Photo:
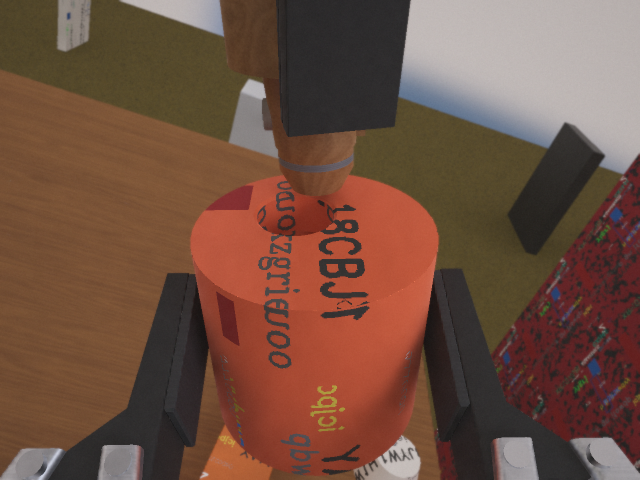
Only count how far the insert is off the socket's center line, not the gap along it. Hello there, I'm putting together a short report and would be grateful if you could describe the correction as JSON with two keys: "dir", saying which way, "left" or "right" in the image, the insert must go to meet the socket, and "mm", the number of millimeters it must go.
{"dir": "left", "mm": 5.3}
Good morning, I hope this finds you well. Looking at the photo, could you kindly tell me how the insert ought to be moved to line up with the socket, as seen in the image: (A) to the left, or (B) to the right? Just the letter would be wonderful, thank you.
A
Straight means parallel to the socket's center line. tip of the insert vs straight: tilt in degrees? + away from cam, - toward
-3°
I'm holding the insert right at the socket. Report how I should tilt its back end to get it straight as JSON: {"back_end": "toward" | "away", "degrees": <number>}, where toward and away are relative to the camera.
{"back_end": "toward", "degrees": 3}
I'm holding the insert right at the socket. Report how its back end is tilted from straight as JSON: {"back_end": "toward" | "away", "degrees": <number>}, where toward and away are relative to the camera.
{"back_end": "away", "degrees": 3}
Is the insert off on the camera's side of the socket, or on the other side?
the other side
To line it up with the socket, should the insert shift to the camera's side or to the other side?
the camera's side
